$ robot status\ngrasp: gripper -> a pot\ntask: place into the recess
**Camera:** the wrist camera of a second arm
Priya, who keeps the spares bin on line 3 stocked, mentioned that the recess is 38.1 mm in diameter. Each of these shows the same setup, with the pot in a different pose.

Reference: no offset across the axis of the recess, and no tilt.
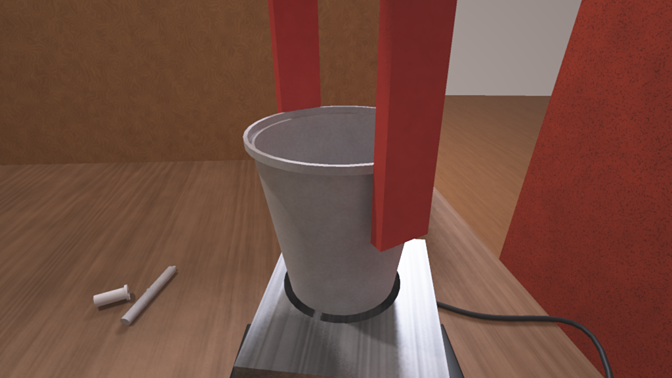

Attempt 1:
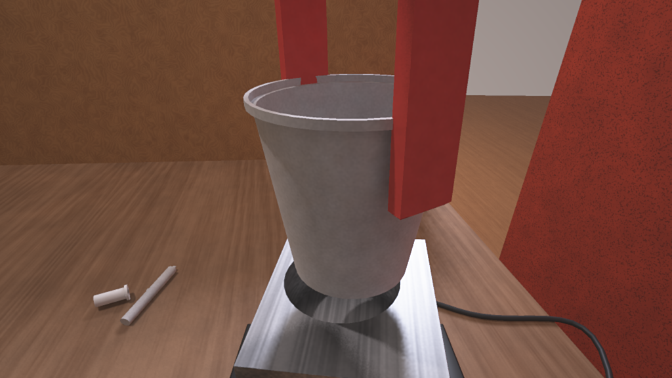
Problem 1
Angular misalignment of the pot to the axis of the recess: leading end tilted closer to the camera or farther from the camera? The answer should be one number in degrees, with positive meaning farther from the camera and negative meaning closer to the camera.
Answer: 0
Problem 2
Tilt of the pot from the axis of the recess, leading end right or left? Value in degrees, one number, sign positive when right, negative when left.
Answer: 0
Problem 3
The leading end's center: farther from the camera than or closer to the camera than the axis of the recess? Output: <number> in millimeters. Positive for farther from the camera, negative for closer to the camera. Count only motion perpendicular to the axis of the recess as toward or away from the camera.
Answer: -4.6
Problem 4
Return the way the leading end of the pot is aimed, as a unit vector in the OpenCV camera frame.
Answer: [0.01, 0.89, 0.45]

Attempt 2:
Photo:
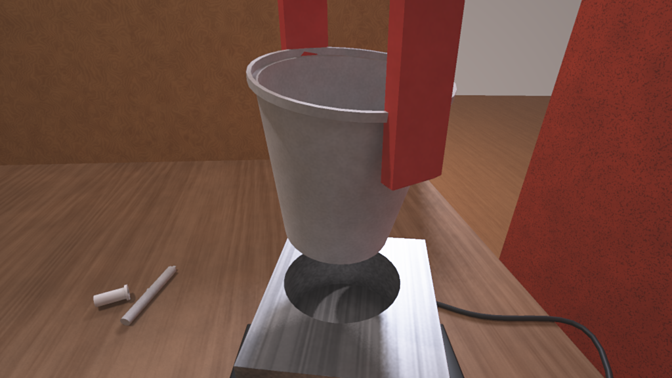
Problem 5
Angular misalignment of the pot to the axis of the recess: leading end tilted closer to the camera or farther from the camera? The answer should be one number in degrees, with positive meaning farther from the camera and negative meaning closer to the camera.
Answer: 8
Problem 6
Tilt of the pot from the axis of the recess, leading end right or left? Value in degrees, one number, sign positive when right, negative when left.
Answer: -5
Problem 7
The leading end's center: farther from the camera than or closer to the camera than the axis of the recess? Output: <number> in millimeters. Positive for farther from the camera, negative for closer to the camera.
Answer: 6.9
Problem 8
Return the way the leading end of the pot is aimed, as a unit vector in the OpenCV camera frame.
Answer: [-0.07, 0.82, 0.57]

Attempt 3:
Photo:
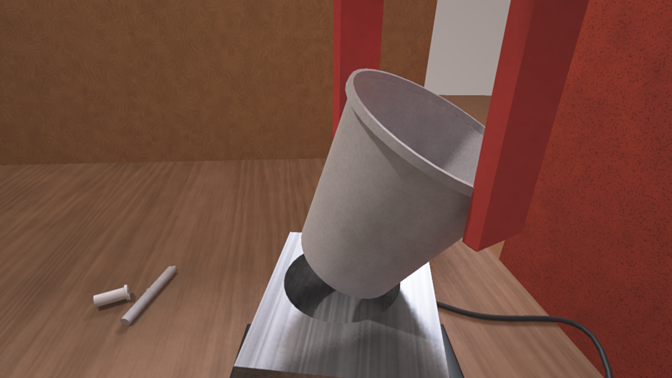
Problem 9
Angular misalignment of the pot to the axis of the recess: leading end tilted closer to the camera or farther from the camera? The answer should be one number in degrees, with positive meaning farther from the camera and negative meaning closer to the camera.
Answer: 10
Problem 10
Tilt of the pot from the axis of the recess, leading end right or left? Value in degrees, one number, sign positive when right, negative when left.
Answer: -26
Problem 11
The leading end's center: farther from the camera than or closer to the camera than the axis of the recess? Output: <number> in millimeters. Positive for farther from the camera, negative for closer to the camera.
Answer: 1.4
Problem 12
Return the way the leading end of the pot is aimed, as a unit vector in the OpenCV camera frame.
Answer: [-0.43, 0.72, 0.55]

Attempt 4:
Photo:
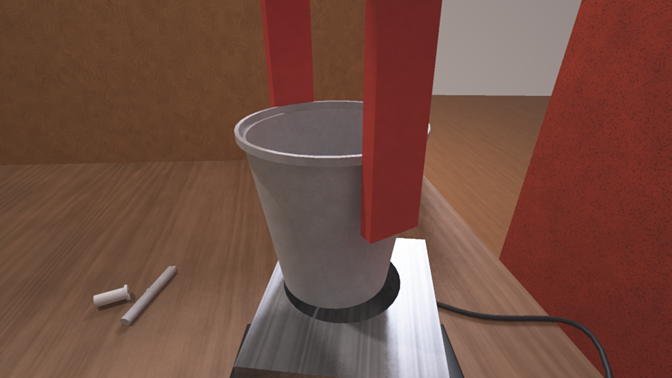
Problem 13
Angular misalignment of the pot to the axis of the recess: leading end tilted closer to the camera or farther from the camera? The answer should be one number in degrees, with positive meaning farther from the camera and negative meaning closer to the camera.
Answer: 0
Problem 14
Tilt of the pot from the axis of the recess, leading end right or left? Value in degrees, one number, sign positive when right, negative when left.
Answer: 0
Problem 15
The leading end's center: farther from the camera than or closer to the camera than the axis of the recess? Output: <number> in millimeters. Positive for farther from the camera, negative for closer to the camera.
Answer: 1.1
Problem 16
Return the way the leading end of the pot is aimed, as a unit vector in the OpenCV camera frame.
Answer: [0.01, 0.89, 0.45]

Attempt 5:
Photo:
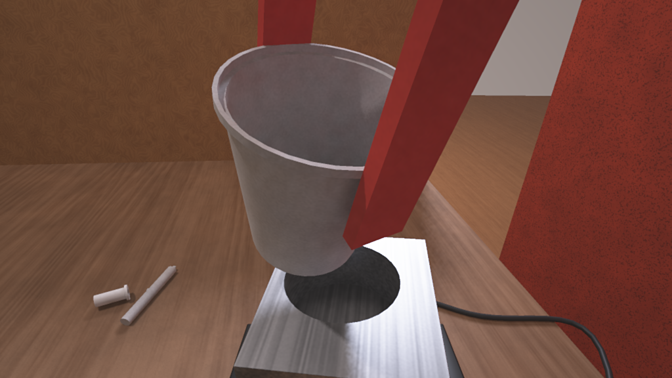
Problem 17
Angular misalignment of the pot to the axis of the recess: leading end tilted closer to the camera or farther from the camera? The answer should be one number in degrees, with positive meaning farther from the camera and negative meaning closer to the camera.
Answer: 19
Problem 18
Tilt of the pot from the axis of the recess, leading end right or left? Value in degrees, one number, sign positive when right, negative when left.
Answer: -10
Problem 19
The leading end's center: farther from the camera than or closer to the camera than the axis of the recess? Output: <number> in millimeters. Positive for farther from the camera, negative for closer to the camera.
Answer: 5.6
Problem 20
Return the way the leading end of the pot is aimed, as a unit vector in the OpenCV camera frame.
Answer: [-0.18, 0.69, 0.70]

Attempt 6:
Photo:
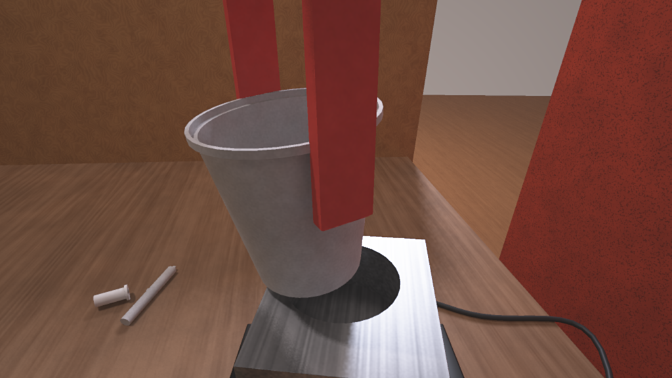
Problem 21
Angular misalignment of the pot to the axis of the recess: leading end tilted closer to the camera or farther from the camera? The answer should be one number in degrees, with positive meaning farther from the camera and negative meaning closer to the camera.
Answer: 2
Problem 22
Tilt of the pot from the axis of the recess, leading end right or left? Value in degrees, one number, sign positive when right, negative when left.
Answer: 5
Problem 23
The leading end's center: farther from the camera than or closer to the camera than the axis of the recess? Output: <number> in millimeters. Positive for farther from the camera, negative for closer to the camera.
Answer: 3.5
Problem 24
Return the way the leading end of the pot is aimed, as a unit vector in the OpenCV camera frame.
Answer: [0.09, 0.87, 0.49]

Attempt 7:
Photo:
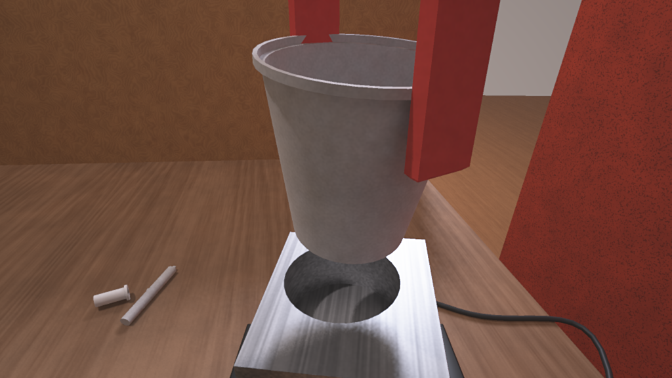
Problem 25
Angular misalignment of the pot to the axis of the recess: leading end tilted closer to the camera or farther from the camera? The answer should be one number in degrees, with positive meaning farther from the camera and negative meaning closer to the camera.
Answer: 6
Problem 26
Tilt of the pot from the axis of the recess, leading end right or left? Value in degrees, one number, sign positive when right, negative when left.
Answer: -4
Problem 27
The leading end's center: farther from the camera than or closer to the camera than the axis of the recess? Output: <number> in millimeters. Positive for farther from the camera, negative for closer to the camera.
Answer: 1.2
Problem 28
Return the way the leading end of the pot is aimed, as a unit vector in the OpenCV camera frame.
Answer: [-0.06, 0.84, 0.55]
